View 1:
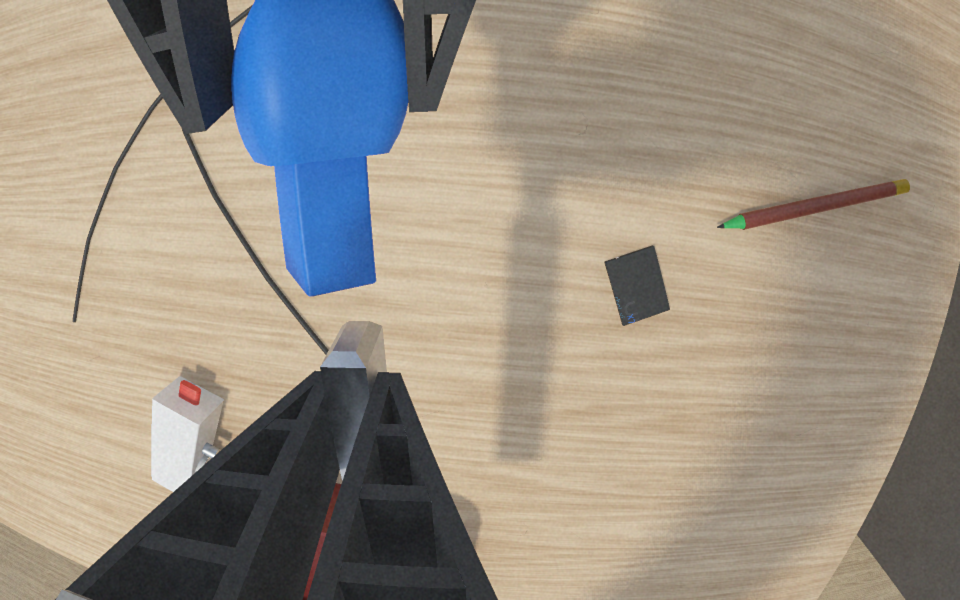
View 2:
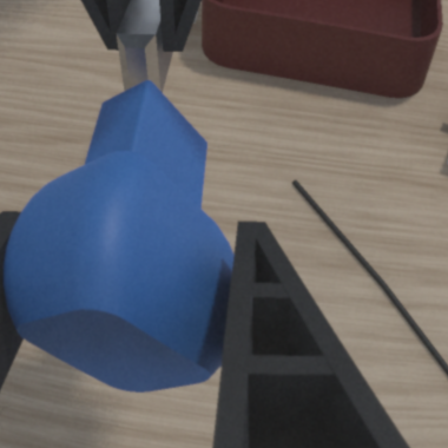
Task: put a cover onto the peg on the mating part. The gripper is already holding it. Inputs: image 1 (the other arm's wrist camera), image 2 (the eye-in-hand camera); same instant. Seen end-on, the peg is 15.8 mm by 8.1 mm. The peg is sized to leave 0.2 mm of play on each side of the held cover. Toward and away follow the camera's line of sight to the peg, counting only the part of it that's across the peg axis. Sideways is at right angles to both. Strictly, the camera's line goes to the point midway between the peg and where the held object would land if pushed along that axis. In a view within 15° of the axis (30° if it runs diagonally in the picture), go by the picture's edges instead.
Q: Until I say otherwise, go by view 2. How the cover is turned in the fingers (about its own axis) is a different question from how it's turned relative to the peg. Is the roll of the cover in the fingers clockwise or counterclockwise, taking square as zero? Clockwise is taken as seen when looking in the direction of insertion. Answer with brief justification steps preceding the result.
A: Across its leading end, its midline runs from (124, 90) to (185, 153)
Square in the fingers, that would run from (149, 84) to (161, 157)
So it's rolled about 30° counterclockwise
Answer: counterclockwise
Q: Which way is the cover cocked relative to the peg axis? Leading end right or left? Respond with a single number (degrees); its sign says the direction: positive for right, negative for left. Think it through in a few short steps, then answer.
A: Leading end at (155, 123)
30 mm back along its center line: (132, 250)
If it were straight, that would be at (126, 245)
The difference has a component of 6.9 px right
At about 6.09 px/mm, that's 6.9 / 6.09 = 1.1 mm
Its tail end leans asin(1.1 / 30) = 2° that way, so its leading end points left
Answer: -2
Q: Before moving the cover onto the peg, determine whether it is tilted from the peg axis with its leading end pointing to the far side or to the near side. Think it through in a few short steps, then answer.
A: Leading end at (155, 123)
30 mm back along its center line: (132, 250)
If it were straight, that would be at (126, 245)
The difference has a component of 3.9 px to the far side
At about 3.49 px/mm, that's 3.9 / 3.49 = 1.1 mm
Its tail end leans asin(1.1 / 30) = 2° that way, so its leading end points to the near side
Answer: near side
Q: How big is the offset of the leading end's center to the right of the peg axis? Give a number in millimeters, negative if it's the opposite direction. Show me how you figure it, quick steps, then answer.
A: Leading end at (155, 123), peg at (137, 71)
Gap along the axis ≈ 9.3 mm
Pushed straight on, it lands at (163, 94)
Its miss has a component of 30.9 px right
Scale that way ≈ 4.8 px/mm
Offset = 30.9 / 4.8 = 6.4 mm
Answer: 6.4
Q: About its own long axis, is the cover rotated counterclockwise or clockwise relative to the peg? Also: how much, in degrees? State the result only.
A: counterclockwise, 32 degrees
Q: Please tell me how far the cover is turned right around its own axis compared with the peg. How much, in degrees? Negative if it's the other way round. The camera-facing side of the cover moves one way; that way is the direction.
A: -32
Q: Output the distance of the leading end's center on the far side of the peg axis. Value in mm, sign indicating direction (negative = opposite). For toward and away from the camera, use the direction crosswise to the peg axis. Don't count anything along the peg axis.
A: 3.8
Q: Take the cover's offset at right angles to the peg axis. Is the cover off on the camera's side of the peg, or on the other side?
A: the other side
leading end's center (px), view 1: (328, 275)
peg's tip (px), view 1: (351, 335)
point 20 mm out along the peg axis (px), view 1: (340, 226)
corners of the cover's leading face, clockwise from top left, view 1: (285, 269), (343, 257), (378, 283), (308, 298)
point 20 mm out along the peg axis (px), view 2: (116, 138)
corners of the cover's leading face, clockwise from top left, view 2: (100, 102), (149, 77), (209, 143), (161, 163)
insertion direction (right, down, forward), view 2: [0.02, -0.67, 0.75]
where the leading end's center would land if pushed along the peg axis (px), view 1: (333, 321)
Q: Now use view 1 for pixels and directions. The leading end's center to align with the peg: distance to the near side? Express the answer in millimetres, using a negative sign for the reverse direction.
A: 6.9
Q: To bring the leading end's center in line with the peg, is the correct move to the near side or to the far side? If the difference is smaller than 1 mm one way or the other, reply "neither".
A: near side
